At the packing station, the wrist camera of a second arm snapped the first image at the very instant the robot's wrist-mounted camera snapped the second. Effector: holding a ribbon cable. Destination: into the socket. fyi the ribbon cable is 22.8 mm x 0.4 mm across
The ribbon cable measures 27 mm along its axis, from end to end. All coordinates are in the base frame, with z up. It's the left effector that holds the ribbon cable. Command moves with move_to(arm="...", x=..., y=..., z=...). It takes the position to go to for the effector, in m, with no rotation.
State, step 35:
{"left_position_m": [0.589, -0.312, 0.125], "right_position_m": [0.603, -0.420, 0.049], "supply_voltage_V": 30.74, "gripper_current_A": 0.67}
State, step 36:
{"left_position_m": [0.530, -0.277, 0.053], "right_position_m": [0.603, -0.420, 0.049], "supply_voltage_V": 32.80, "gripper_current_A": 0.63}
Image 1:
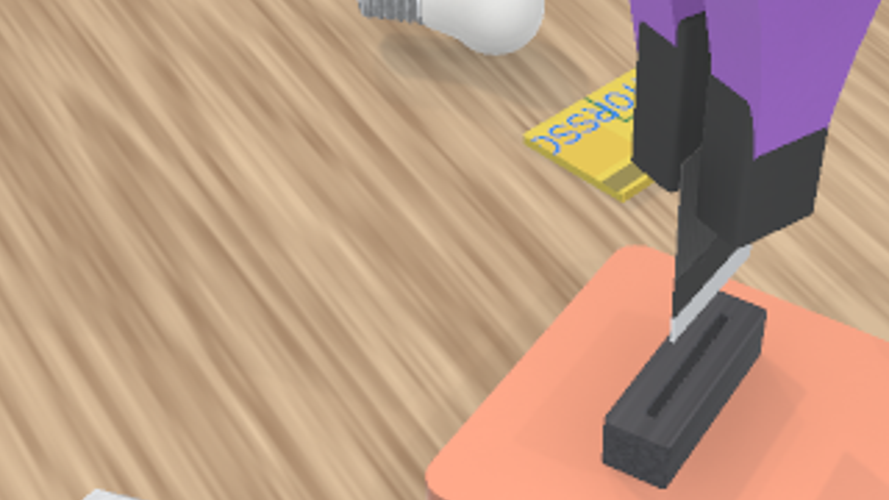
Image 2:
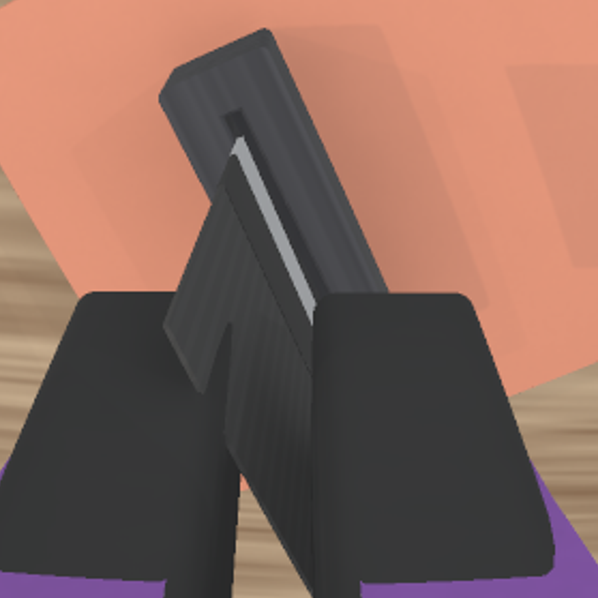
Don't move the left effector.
move_to(arm="left", x=0.530, y=-0.277, z=0.053)
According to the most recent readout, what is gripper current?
0.63 A
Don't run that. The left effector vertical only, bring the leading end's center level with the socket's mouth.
move_to(arm="left", x=0.530, y=-0.277, z=0.041)
